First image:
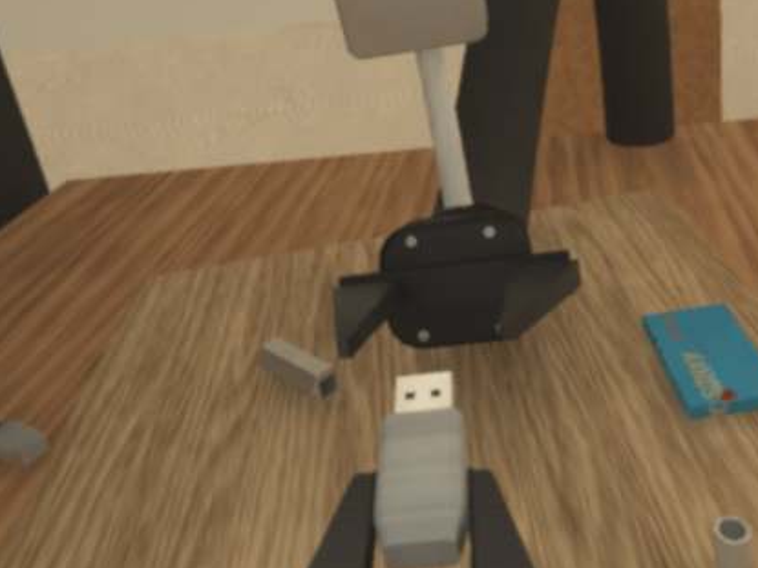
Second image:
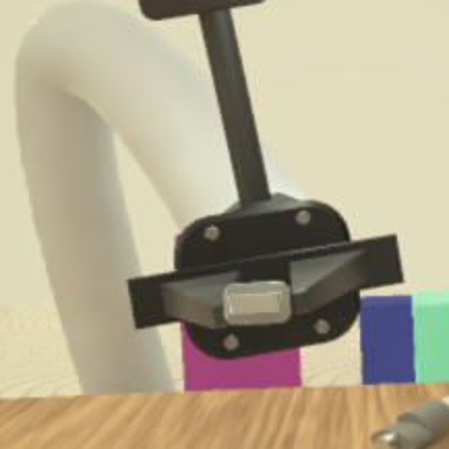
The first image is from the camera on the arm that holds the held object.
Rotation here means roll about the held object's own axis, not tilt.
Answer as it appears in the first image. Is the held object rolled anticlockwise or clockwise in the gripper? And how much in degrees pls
7° anticlockwise
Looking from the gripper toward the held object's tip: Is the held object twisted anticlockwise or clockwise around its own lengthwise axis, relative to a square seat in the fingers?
Anticlockwise
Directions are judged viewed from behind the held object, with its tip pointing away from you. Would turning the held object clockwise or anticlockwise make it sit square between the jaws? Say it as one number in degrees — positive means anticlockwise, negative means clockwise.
-7
